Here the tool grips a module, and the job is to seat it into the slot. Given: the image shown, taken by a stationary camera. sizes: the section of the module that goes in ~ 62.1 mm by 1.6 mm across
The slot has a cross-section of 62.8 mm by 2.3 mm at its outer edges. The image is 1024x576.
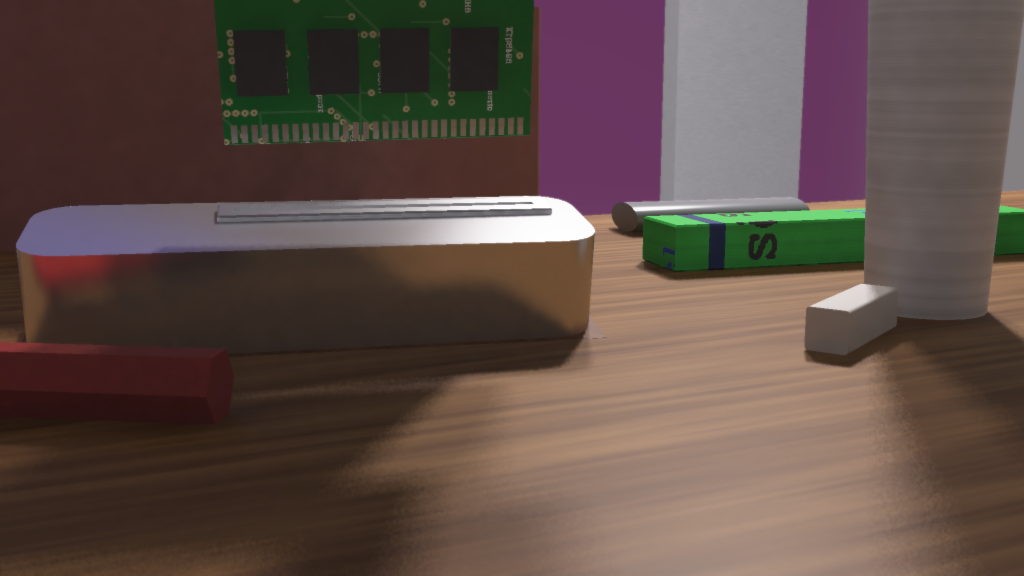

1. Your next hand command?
Tilt the module's rear end 3° away from the viewer, pivoting on its leading end. Move the module 1.5 mm to the right and 0.7 mm away from the viewer. Then slide it straight in.

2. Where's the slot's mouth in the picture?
[388, 206]

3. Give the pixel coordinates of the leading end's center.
[380, 139]

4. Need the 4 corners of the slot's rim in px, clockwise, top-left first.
[236, 208], [529, 201], [532, 204], [236, 211]

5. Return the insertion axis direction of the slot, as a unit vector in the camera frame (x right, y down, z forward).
[-0.04, 0.94, 0.34]

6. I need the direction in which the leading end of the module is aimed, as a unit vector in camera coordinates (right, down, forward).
[-0.02, 0.92, 0.39]

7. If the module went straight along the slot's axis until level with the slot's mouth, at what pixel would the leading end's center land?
[380, 207]

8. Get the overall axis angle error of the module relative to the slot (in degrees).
4°
